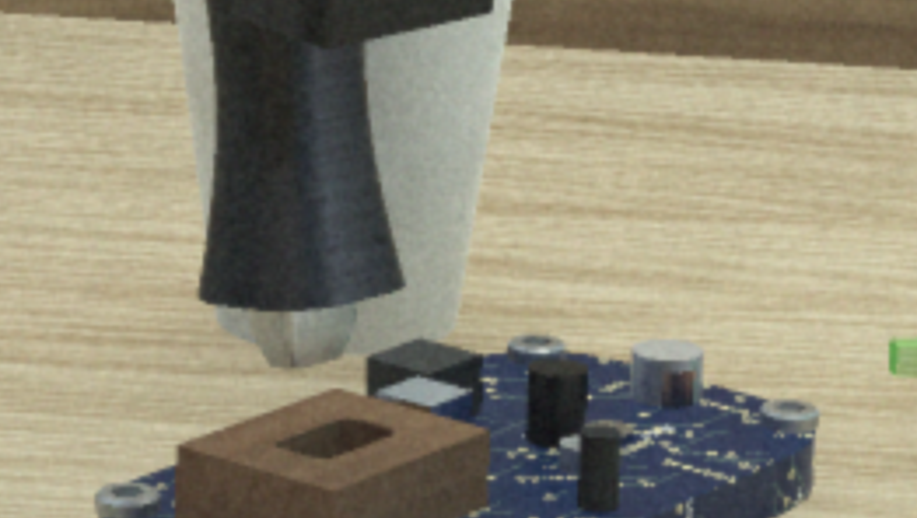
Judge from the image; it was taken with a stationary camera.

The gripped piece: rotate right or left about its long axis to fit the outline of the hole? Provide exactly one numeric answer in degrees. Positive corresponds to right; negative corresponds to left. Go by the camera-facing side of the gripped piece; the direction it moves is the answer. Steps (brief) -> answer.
Across its tip, its midline runs from [291, 359] to [320, 363]
Matched to the hole, that would run from [290, 360] to [320, 363]
So it's rolled about 2° left
Answer: 2
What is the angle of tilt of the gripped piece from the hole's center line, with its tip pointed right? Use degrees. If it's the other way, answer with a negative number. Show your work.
Tip at [305, 361]
20 mm back along its center line: [294, 153]
If it were straight, that would be at [309, 157]
The difference has a component of 15.0 px left
At about 10.8 px/mm, that's 15.0 / 10.8 = 1.4 mm
Its top leans asin(1.4 / 20) = 4° that way, so its tip points right
Answer: 4
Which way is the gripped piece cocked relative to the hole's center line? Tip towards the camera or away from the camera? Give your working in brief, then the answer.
If it were straight, the gripped piece would be seen about 72° from end-on
It's seen about 78° from end-on
Its top leans 78 - 72 = 6° away from the camera, so its tip points towards the camera
Answer: Towards
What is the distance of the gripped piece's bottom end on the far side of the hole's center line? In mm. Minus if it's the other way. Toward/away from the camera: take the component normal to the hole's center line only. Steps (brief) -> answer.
Tip at [305, 361], hole at [335, 437]
Gap along the axis ≈ 7.2 mm
Pushed straight in, it lands at [304, 433]
Its miss has a component of 2.9 px away from the camera
Scale that way ≈ 3.39 px/mm
Offset = 2.9 / 3.39 = 0.9 mm
Answer: 0.9
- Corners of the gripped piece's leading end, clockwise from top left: [267, 366], [315, 353], [344, 357], [296, 370]
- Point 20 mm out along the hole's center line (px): [338, 235]
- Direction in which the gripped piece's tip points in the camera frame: [0.02, 0.97, 0.25]
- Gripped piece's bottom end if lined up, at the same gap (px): [336, 365]
